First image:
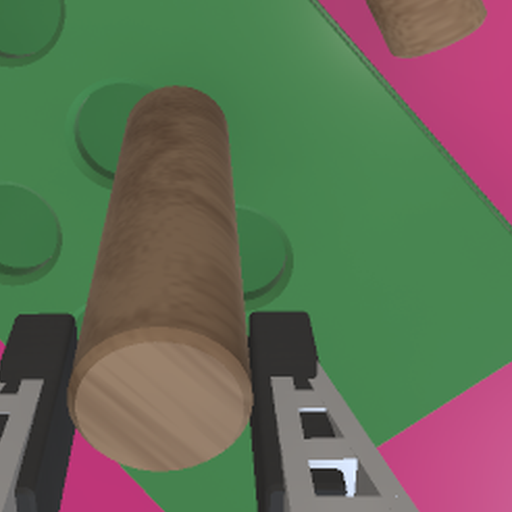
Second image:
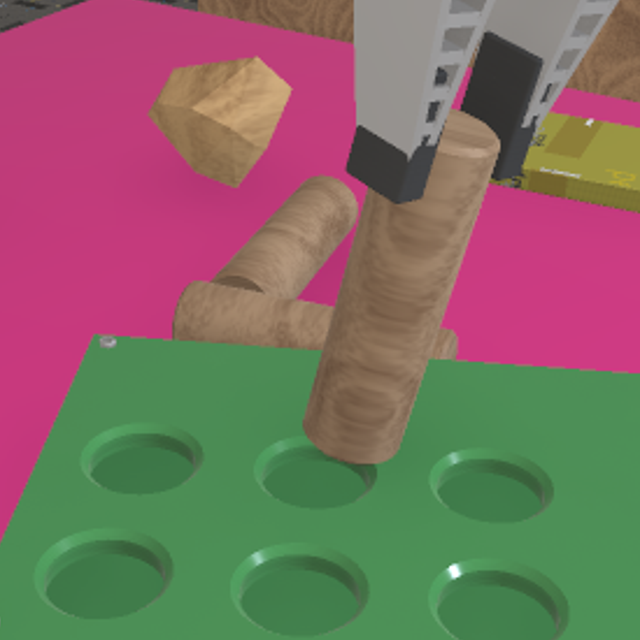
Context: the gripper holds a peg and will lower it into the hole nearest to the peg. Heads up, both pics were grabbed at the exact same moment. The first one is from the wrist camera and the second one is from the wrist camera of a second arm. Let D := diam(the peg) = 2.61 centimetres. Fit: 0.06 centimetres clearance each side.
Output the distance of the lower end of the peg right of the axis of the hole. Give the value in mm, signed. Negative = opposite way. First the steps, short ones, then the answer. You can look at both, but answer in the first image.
Tip at x=177, y=130, hole at x=122, y=135
Gap along the axis ≈ 2.4 mm
Pushed straight in, it lands at x=178, y=128
Its miss has a component of 56.1 px right
Scale that way ≈ 3.79 px/mm
Offset = 56.1 / 3.79 = 14.8 mm
So: +14.8
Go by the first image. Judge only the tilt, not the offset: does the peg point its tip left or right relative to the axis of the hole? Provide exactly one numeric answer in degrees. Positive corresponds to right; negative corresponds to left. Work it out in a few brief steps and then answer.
Tip at x=177, y=130
50 mm back along its center line: x=169, y=246
If it were straight, that would be at x=135, y=211
The difference has a component of 32.7 px right
At about 5.25 px/mm, that's 32.7 / 5.25 = 6.2 mm
Its rear end leans asin(6.2 / 50) = 7° that way, so its tip points left
So: -7
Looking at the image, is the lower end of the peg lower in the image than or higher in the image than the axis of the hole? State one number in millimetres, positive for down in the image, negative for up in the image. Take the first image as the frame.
-2.6
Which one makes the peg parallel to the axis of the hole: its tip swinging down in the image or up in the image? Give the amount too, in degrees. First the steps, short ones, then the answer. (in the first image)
Tip at x=177, y=130
50 mm back along its center line: x=169, y=246
If it were straight, that would be at x=135, y=211
The difference has a component of 35.7 px down in the image
At about 4.94 px/mm, that's 35.7 / 4.94 = 7.2 mm
Its rear end leans asin(7.2 / 50) = 8° that way, so its tip points up in the image
So: down, 8°
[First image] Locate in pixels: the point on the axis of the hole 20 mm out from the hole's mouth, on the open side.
x=102, y=161
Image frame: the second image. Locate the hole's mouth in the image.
x=315, y=470
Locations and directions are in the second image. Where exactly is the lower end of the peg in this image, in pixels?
x=350, y=436
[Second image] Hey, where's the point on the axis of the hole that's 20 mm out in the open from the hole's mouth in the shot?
x=318, y=405
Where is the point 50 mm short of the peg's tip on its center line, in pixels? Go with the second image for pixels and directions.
x=400, y=272
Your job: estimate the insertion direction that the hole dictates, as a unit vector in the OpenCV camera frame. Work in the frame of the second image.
[-0.03, 0.83, 0.55]
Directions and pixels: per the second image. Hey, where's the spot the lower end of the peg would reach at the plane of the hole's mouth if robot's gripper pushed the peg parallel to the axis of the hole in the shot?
x=349, y=444
